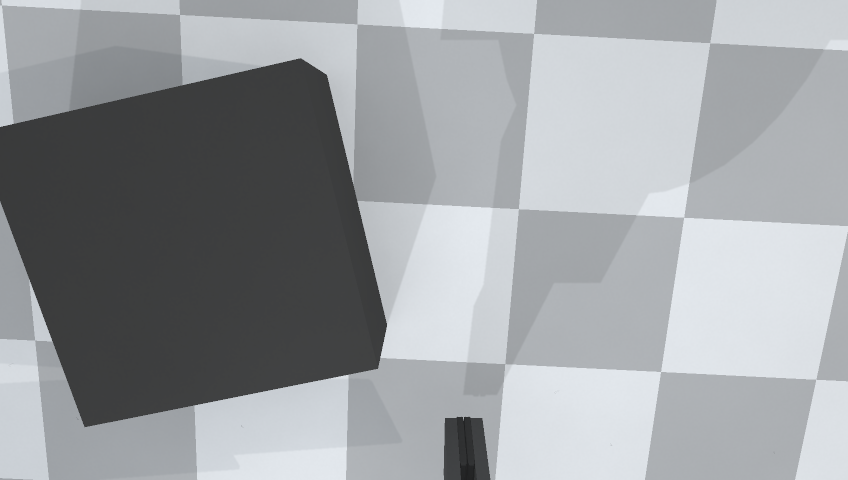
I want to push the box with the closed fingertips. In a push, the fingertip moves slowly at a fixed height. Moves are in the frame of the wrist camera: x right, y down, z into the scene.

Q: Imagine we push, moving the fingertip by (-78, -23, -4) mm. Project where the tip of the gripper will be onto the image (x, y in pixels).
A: (175, 365)

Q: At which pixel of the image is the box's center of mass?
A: (211, 243)

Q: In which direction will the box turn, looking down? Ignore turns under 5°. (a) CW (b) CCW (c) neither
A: a
